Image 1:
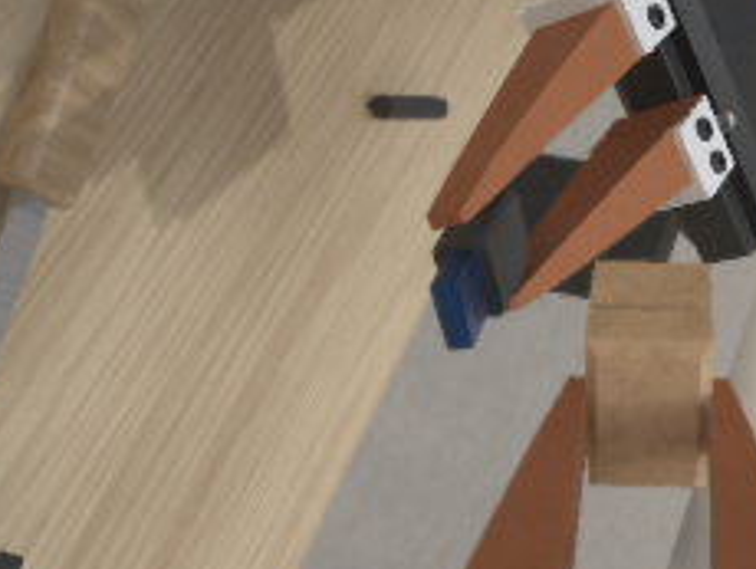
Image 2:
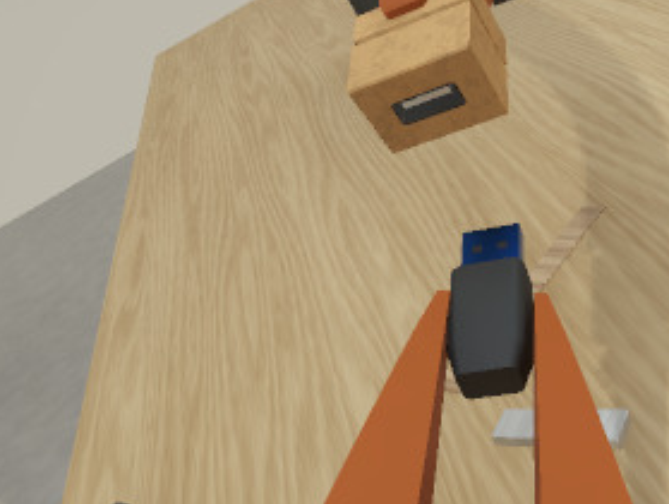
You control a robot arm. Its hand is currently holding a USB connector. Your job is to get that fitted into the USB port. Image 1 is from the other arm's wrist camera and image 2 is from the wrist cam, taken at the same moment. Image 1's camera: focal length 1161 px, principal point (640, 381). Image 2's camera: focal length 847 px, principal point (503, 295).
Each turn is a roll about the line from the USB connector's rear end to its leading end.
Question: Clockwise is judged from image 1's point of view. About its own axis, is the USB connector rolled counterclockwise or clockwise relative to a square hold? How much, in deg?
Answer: 15° clockwise
